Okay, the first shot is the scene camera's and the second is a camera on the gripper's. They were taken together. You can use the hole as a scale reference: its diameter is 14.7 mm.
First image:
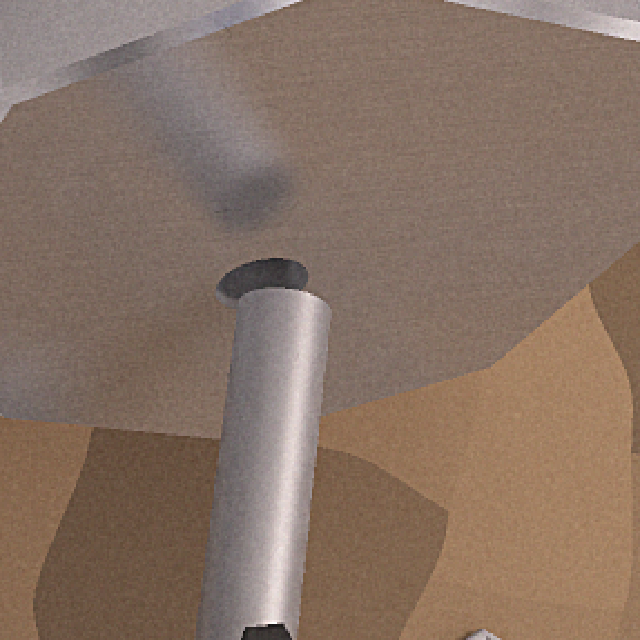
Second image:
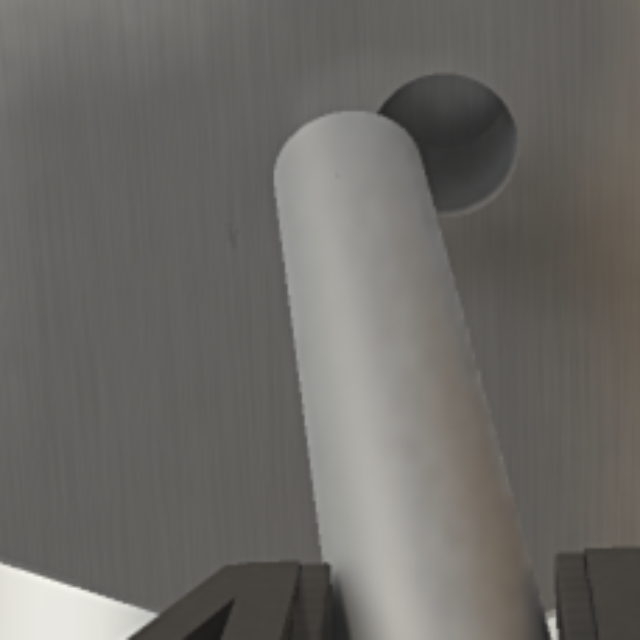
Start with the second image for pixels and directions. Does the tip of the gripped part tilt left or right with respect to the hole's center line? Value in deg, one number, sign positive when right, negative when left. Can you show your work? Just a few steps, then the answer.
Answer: Tip at [348, 175]
50 mm back along its center line: [425, 560]
If it were straight, that would be at [307, 376]
The difference has a component of 112.5 px right
At about 15.19 px/mm, that's 112.5 / 15.19 = 7.4 mm
Its tail end leans asin(7.4 / 50) = 9° that way, so its tip points left
So: -9

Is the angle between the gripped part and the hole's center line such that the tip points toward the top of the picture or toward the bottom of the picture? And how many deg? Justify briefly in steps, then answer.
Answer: Tip at [348, 175]
50 mm back along its center line: [425, 560]
If it were straight, that would be at [307, 376]
The difference has a component of 202.7 px toward the bottom of the picture
At about 14.07 px/mm, that's 202.7 / 14.07 = 14.4 mm
Its tail end leans asin(14.4 / 50) = 17° that way, so its tip points toward the top of the picture
So: up, 17°

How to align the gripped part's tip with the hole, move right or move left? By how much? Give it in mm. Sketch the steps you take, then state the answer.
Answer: Tip at [348, 175], hole at [444, 146]
Gap along the axis ≈ 10.2 mm
Pushed straight in, it lands at [354, 148]
Its miss has a component of 90.0 px left
Scale that way ≈ 10.22 px/mm
Offset = 90.0 / 10.22 = 8.8 mm
So: right, 8.8 mm
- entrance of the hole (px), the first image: [261, 284]
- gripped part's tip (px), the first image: [284, 308]
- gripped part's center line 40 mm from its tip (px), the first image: [254, 563]
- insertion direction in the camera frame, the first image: [-0.10, -0.83, 0.55]
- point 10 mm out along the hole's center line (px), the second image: [444, 172]
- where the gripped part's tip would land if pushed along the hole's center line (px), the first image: [269, 252]
